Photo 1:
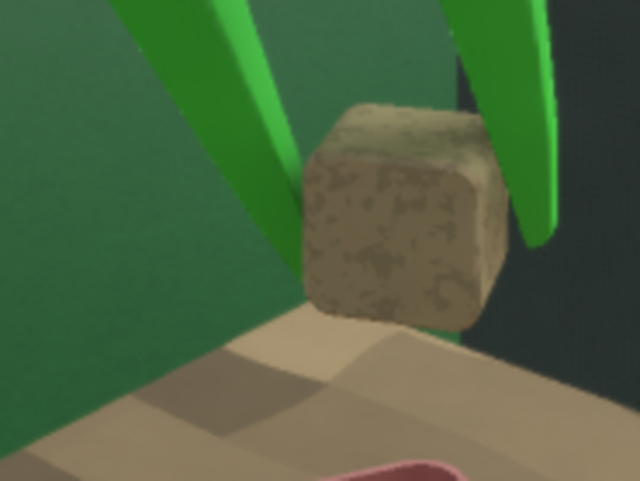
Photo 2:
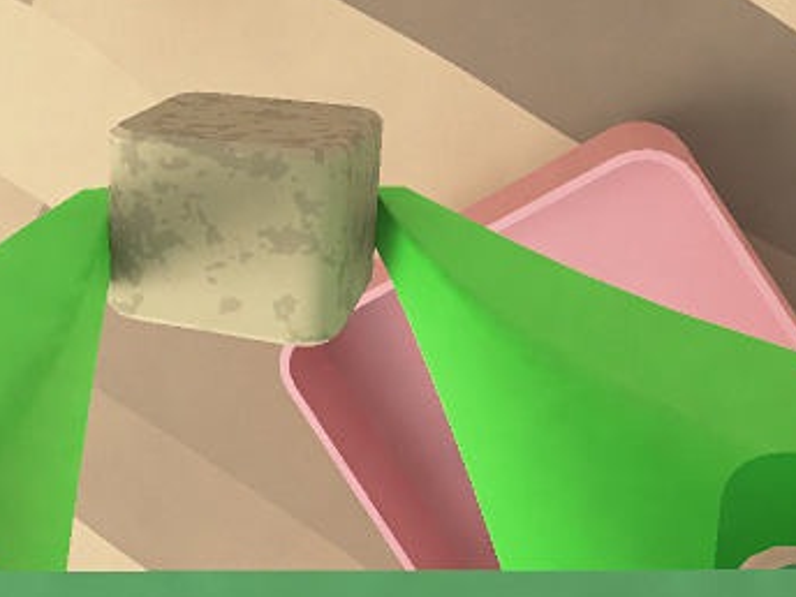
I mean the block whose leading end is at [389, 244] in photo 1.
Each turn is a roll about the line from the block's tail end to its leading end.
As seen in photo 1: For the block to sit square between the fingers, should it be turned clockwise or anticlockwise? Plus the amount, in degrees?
19.9° anticlockwise
